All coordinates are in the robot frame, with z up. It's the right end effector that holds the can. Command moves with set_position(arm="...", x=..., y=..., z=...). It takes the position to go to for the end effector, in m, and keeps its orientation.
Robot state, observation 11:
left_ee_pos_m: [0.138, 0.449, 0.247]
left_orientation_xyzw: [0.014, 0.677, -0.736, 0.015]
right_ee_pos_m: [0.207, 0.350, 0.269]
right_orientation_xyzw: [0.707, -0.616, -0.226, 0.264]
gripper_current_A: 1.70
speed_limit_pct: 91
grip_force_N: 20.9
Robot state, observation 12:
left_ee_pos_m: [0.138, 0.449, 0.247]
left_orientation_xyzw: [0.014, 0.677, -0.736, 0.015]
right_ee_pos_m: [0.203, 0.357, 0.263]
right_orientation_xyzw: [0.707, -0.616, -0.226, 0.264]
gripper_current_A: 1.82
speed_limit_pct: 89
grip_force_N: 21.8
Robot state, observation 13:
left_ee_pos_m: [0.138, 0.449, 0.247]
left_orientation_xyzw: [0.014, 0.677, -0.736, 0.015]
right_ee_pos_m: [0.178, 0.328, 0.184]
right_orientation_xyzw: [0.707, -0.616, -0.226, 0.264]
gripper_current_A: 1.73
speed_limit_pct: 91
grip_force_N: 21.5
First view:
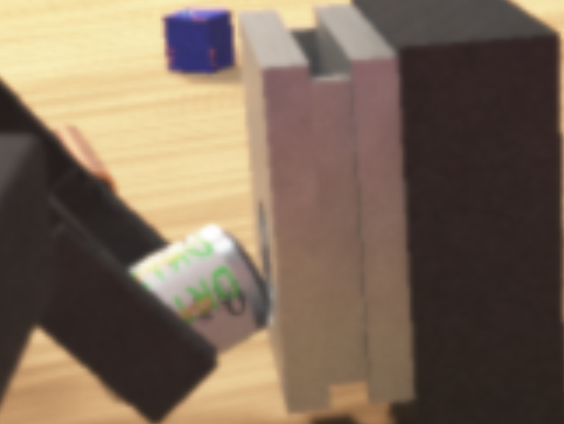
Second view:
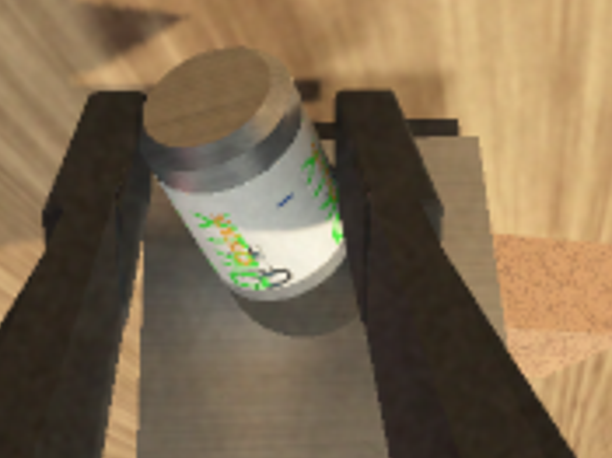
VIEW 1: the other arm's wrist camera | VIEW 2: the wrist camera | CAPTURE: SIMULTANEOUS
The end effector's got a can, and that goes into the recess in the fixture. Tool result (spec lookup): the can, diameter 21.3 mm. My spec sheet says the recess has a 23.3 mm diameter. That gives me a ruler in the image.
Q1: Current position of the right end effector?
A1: [0.178, 0.328, 0.184]
